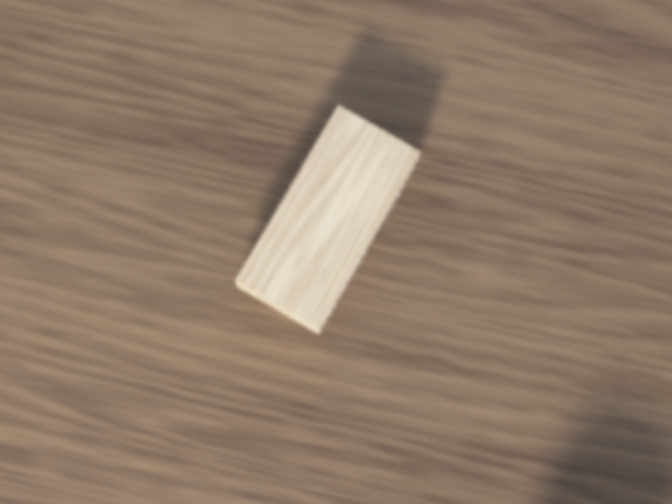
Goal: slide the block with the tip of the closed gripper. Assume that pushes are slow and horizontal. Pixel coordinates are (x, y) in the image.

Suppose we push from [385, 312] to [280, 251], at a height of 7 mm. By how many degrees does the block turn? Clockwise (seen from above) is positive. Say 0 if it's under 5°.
50

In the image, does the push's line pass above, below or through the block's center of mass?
Below it

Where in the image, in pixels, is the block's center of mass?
[328, 219]

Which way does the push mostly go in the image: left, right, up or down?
left
